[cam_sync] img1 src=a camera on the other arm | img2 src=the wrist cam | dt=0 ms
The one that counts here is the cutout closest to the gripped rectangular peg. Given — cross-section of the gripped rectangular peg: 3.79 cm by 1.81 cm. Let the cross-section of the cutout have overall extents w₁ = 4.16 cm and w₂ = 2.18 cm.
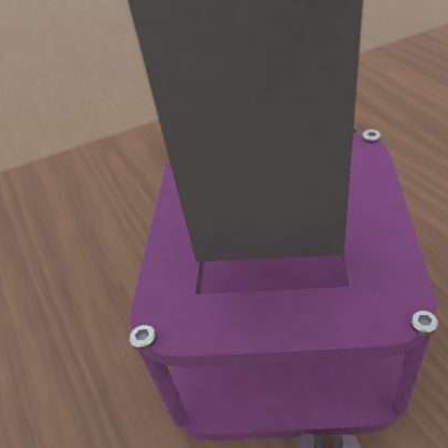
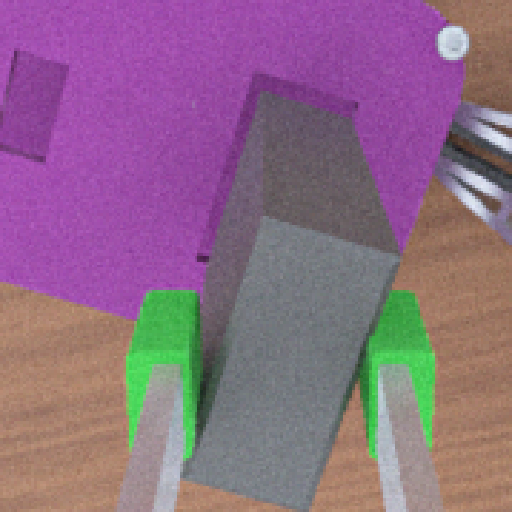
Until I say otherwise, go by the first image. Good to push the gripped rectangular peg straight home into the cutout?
Yes. It's lined up and straight, so guide it straight in.
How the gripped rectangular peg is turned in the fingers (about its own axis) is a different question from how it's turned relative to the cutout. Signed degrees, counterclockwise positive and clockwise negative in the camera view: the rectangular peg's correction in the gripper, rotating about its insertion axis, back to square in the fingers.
17.7°
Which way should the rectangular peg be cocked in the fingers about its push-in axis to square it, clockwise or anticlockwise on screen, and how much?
anticlockwise, 17.7°
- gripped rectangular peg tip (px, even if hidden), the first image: (270, 237)
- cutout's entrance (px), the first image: (271, 261)
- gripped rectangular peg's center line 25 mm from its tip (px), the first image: (263, 160)
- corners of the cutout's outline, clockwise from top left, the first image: (202, 238), (340, 231), (349, 286), (195, 294)
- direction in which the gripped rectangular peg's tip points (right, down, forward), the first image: [0.03, 0.68, 0.73]
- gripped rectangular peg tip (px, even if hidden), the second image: (276, 194)
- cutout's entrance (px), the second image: (275, 183)
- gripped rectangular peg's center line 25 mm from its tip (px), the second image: (278, 227)
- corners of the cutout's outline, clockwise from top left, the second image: (254, 69), (358, 102), (294, 290), (195, 260)
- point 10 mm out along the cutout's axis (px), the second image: (275, 195)
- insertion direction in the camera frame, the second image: [-0.01, -0.36, 0.93]
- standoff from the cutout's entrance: 10 mm
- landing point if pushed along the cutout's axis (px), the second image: (276, 182)
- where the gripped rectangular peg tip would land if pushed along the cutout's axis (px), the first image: (272, 261)
